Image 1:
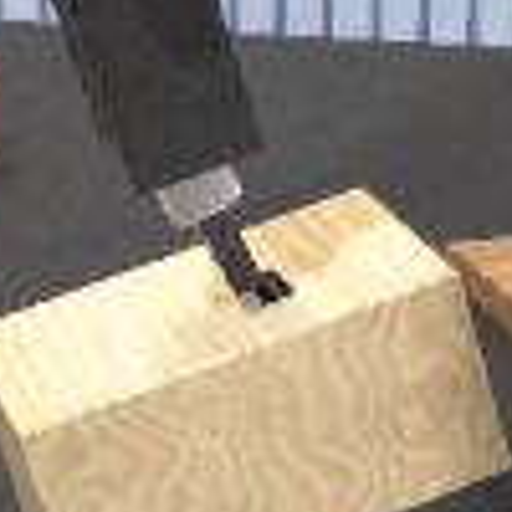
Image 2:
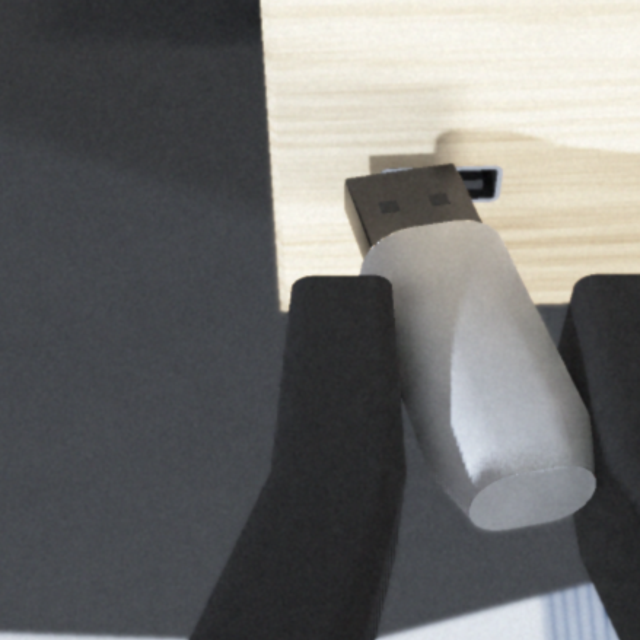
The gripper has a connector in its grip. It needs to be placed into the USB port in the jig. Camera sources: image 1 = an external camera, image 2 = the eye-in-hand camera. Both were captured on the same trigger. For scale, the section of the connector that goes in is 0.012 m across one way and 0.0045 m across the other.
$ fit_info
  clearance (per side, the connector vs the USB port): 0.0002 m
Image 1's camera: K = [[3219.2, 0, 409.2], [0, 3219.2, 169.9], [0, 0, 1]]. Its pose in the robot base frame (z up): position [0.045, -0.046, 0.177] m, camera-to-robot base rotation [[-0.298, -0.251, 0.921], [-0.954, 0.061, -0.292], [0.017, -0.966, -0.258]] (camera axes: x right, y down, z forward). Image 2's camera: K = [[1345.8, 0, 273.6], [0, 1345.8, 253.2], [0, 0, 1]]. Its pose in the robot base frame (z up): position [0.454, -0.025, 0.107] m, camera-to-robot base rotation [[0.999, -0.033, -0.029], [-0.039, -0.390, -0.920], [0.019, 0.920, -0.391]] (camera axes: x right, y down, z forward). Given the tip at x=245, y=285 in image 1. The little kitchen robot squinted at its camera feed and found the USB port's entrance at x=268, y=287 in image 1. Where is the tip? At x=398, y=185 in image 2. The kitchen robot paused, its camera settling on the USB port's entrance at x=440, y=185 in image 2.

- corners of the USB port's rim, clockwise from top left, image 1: x=241, y=280, x=273, y=269, x=296, y=293, x=264, y=305
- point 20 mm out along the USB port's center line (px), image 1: x=229, y=159
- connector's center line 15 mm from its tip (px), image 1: x=197, y=190
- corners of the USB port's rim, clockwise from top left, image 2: x=384, y=172, x=498, y=168, x=494, y=198, x=383, y=202
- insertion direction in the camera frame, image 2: [-0.01, -0.77, 0.64]
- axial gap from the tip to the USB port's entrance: 3.4 mm
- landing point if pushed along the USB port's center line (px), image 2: x=396, y=162
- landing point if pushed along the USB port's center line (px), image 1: x=251, y=306
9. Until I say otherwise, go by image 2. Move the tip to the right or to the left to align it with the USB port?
right
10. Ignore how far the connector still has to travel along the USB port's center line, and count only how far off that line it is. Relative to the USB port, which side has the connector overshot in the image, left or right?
Left
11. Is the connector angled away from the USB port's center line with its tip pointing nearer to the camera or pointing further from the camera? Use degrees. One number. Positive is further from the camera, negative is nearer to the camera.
+6
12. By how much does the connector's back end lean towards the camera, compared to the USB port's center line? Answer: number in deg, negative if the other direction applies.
+6
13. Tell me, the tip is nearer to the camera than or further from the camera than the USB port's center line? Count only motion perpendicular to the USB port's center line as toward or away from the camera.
nearer
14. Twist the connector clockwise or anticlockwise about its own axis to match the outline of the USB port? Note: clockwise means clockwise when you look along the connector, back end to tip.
anticlockwise
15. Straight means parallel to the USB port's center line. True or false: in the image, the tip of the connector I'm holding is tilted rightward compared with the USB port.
False
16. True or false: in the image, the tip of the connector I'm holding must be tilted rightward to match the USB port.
True
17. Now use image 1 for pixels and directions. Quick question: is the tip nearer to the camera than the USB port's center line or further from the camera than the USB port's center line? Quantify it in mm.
nearer, 5.5 mm
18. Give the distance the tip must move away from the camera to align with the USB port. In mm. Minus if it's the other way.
+5.5
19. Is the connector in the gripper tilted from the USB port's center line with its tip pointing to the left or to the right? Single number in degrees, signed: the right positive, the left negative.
+9
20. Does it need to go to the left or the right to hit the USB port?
right
